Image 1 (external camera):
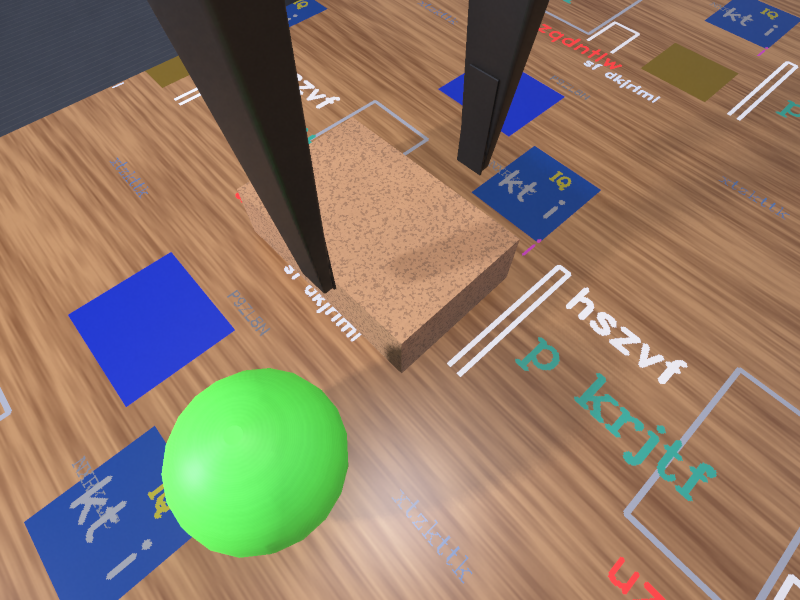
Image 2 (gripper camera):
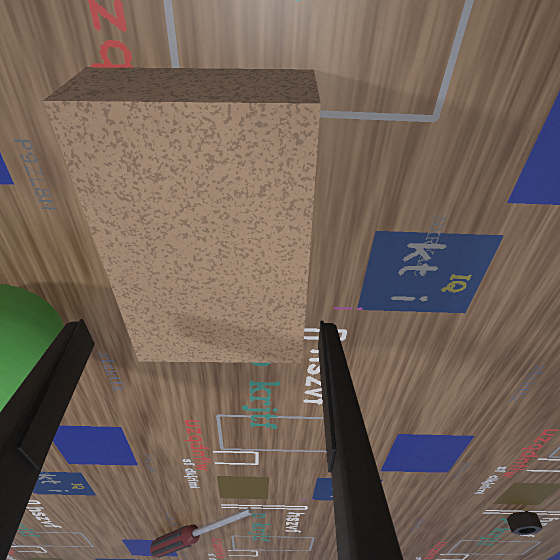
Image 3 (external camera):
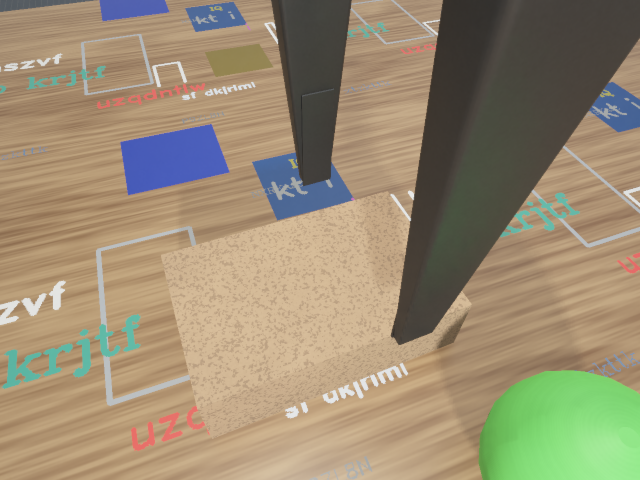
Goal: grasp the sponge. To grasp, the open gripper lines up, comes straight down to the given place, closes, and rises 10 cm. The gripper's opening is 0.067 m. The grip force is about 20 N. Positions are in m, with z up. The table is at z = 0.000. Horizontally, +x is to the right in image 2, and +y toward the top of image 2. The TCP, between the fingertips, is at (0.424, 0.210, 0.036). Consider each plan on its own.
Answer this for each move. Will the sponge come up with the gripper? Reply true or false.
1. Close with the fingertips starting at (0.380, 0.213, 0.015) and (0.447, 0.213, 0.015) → false
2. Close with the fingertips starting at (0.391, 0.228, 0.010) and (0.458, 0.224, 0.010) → true
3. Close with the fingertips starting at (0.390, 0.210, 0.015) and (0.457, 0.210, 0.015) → true
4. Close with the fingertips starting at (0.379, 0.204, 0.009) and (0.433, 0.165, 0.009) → false
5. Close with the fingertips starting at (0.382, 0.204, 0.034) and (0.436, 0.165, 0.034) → false
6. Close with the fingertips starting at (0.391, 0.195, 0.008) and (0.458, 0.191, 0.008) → true
